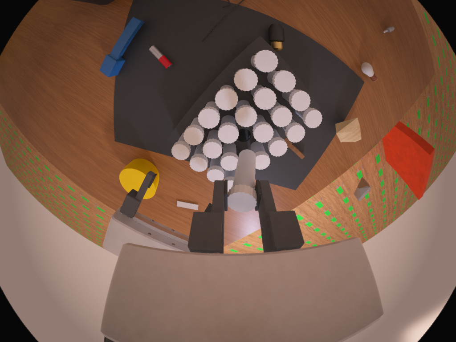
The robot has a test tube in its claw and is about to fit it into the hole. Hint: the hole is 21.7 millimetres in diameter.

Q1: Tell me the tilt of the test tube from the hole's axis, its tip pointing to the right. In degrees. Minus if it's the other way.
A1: 9
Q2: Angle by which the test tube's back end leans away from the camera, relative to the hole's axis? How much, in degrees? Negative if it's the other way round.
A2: -3
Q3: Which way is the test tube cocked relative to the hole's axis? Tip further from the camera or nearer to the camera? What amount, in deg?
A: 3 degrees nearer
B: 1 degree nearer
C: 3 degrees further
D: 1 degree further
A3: C
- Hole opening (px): (243, 135)
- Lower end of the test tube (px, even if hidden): (247, 156)
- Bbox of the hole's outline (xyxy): [236, 128, 250, 141]
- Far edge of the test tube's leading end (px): (248, 162)
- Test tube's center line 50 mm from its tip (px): (243, 185)
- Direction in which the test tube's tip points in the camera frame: [0.16, -0.60, 0.79]
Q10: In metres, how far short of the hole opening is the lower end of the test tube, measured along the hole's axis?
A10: Can't tell exactly at this size: probably 0.0510 to 0.0750 m. A closer look would settle it.
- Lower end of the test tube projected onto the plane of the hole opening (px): (243, 135)
